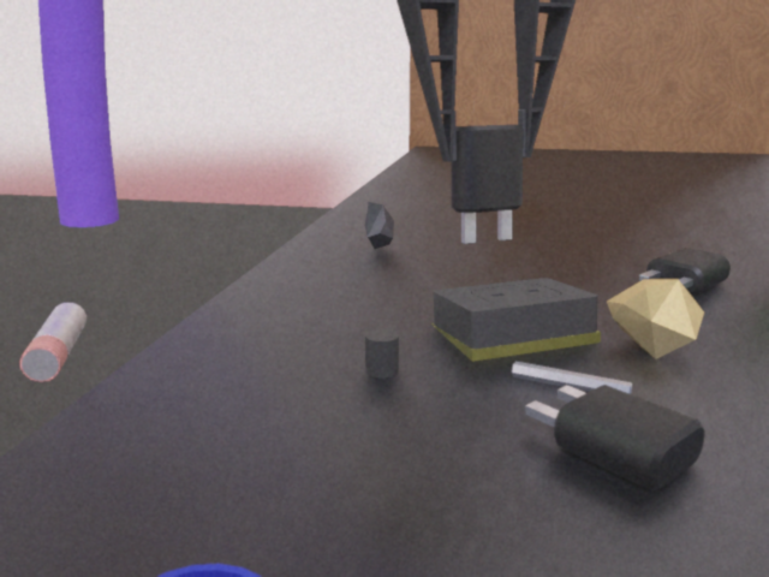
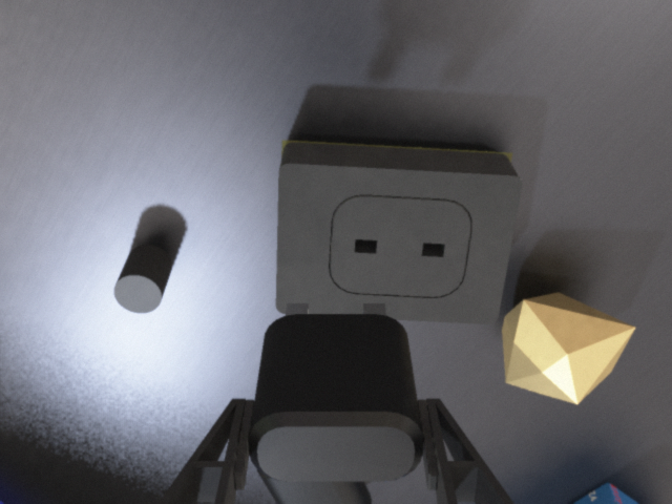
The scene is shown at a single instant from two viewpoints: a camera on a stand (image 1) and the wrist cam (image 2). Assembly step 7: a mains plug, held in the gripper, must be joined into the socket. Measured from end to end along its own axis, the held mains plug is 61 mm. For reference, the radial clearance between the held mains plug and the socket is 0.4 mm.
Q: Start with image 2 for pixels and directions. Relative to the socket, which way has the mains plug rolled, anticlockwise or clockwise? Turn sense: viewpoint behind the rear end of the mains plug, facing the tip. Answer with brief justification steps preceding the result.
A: Across its tip, its midline runs from (287,308) to (384,308)
Matched to the socket, that would run from (287,306) to (384,311)
So it's rolled about 3° anticlockwise
Answer: Anticlockwise
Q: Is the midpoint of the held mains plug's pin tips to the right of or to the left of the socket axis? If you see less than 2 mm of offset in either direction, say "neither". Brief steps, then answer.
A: Tip at (336,308), socket at (399,248)
Gap along the axis ≈ 31.3 mm
Pushed straight in, it lands at (336,258)
Its miss has a component of 63.4 px to the left
Scale that way ≈ 3.07 px/mm
Offset = 63.4 / 3.07 = 20.7 mm
Answer: Left
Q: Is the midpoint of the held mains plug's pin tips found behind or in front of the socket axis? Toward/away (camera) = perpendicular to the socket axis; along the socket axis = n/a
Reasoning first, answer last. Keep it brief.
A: Image 2: tip at (336,308), socket at (399,248)
Image 1: tip at (486,241), socket at (515,292)
Let g be the gap along the axis, d the offset away from image 2's camera, and s the offset to the right in image 2
s ≈ -20.6 mm
In image 2 it looks 14.6 mm out along the axis: 0.46 g + 0.88 d + 0.08 s = 14.6
In image 1 it looks 27.3 mm out along the axis: 0.97 g - 0.18 d + 0.14 s = 27.3
Solving: g = 31.5 mm, d = 2.0 mm
Answer: Behind
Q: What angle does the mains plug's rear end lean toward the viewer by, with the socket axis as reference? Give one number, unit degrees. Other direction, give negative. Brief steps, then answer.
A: If it were straight, the mains plug would be seen about 32° from end-on
It's seen about 32° from end-on
Its rear end leans 32 - 32 = 0°
Answer: 0
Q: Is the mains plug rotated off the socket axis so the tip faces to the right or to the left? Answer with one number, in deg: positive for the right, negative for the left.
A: 0
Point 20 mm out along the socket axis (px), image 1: (516,257)
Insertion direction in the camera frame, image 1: [0.04, 0.98, 0.22]
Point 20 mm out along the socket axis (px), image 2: (404,278)
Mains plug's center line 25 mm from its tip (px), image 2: (336,359)
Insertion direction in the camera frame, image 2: [0.01, -0.46, 0.89]
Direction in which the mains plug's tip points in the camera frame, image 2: [0.00, -0.46, 0.89]
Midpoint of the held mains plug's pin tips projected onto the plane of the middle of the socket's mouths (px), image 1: (487,298)
